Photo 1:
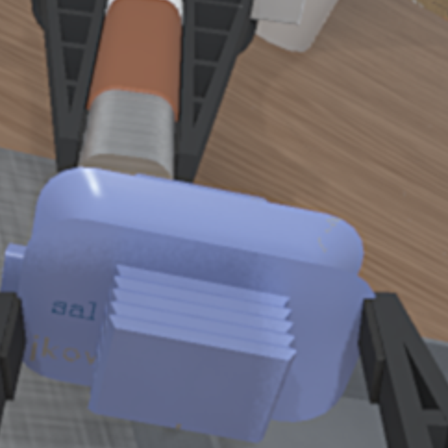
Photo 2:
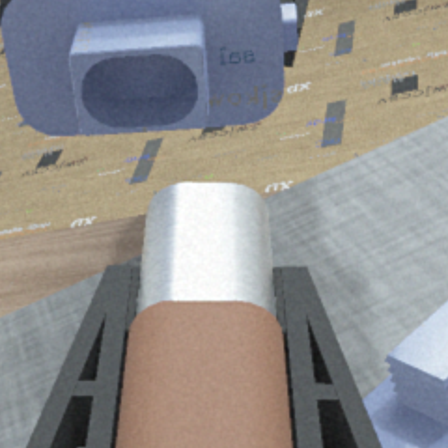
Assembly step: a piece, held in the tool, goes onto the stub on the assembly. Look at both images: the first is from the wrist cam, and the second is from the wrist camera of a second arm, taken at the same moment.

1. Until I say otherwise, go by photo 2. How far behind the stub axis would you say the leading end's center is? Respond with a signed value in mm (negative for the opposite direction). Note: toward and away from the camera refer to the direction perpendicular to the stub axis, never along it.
-8.2

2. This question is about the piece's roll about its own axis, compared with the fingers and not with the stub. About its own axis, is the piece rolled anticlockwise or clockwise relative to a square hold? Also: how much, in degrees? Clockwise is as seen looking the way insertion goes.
Clockwise, 13.1°

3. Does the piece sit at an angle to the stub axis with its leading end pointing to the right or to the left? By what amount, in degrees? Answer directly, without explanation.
0.0°

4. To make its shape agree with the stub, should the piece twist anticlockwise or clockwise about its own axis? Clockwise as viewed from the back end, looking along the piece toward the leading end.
Anticlockwise
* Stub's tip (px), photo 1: [124, 183]
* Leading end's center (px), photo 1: [190, 225]
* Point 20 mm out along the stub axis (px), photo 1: [118, 233]
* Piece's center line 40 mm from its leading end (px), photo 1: [189, 364]
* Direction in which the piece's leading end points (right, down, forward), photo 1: [0.06, -0.59, 0.81]
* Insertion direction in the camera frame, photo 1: [0.06, -0.59, 0.81]
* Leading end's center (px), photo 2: [139, 92]
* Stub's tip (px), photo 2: [207, 216]
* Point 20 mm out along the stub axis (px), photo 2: [208, 158]
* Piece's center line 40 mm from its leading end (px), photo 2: [150, 12]
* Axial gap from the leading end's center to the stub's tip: 28.9 mm
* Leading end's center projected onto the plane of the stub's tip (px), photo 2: [128, 169]
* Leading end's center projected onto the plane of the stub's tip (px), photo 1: [191, 152]

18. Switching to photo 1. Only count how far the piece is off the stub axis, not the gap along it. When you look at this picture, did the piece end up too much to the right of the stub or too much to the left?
right

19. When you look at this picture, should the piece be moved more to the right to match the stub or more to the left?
left
